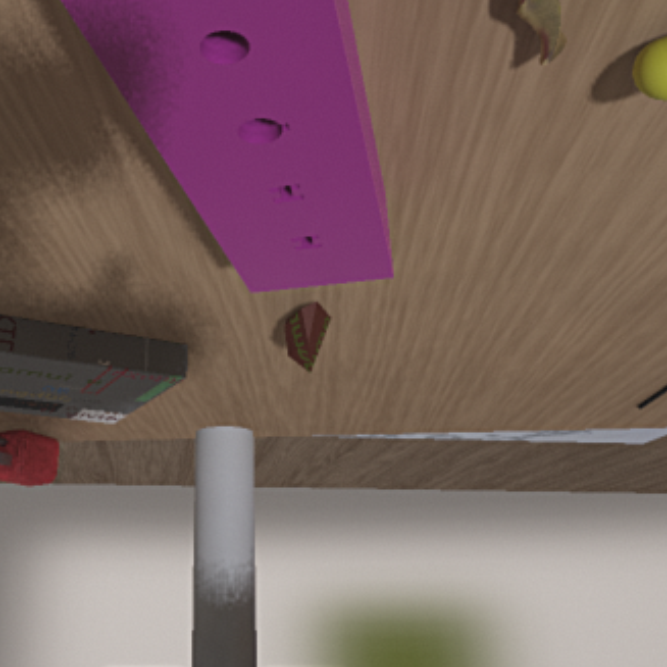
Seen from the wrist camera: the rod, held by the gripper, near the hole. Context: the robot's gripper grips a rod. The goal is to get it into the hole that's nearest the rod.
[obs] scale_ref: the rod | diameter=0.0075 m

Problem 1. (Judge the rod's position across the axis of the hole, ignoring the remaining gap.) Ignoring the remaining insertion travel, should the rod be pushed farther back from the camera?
No.

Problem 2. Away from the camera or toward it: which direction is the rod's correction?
Toward the camera.

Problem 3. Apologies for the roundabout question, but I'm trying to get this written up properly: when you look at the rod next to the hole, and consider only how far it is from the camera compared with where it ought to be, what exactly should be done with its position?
Move it closer to the camera
